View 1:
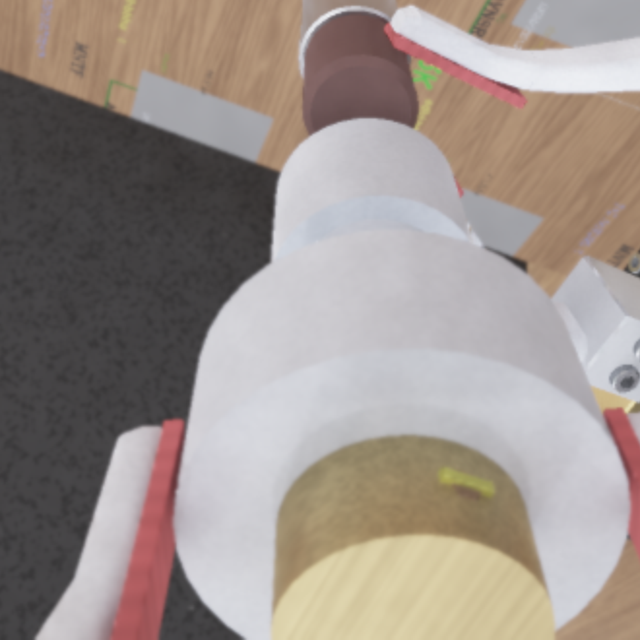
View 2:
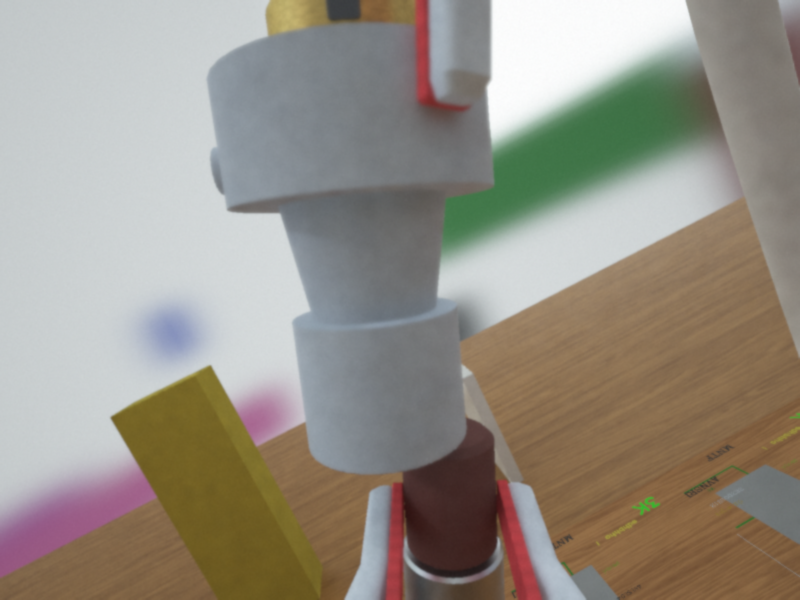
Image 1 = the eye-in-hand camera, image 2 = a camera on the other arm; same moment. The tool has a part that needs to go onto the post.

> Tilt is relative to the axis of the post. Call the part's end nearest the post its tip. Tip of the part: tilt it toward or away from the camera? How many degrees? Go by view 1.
Away, 3°
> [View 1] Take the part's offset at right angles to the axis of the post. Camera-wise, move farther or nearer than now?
Nearer
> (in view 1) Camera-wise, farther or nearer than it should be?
Farther
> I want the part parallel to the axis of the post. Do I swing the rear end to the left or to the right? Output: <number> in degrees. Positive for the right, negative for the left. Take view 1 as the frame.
0
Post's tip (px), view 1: (360, 113)
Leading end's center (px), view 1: (366, 197)
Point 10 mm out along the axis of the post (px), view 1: (364, 140)
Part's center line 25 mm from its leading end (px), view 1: (376, 298)
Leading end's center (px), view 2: (388, 433)
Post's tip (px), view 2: (446, 431)
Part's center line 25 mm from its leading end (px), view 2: (373, 296)
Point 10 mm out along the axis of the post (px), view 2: (444, 382)
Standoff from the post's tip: 3.4 mm
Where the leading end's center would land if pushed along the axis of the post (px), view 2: (389, 450)
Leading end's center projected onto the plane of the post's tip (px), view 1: (365, 187)
